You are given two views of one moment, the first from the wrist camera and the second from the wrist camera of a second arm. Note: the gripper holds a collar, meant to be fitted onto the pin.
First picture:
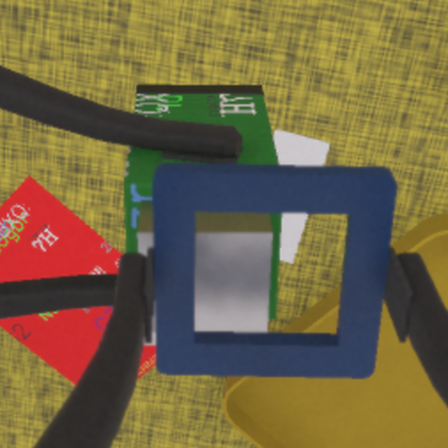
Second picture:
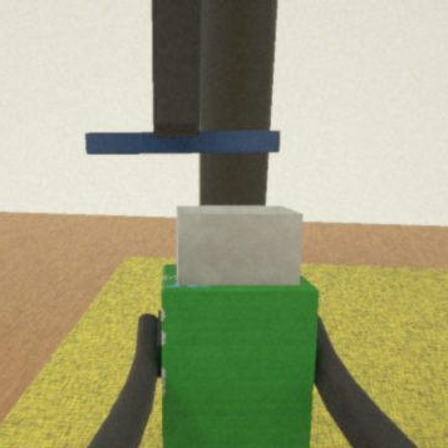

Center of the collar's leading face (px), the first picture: (268, 269)
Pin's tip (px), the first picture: (204, 290)
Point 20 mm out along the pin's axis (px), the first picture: (206, 349)
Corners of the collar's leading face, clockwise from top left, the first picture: (153, 161), (394, 166), (370, 365), (157, 361)
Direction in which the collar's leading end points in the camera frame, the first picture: [0.01, -0.49, 0.87]
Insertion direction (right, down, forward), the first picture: [-0.03, -0.50, 0.86]
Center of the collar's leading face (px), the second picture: (181, 151)
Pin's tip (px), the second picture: (234, 209)
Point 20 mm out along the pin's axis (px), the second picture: (237, 111)
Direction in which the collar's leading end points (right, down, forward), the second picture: [0.01, 0.95, 0.30]
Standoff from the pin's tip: 12.2 mm
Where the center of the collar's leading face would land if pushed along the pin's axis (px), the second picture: (181, 206)
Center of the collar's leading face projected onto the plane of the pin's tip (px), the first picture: (263, 237)
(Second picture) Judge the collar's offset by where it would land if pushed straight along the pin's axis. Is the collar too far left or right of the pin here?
left
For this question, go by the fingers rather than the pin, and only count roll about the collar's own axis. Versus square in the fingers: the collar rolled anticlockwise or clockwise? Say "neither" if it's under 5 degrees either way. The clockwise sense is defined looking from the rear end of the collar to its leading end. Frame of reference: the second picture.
neither
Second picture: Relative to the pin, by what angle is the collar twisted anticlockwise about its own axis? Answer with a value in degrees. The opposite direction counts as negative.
0
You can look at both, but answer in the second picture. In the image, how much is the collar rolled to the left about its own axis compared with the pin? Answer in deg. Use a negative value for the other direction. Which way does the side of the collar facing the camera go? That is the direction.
0
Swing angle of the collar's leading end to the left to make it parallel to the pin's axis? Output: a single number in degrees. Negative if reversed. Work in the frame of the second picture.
+1
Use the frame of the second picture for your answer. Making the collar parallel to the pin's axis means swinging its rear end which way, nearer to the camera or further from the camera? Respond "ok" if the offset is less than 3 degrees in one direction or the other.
ok
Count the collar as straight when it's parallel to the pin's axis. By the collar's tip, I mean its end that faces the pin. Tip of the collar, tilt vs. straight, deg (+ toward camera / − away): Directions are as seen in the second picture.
-2°
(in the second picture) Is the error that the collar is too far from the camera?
Yes
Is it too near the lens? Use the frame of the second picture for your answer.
No
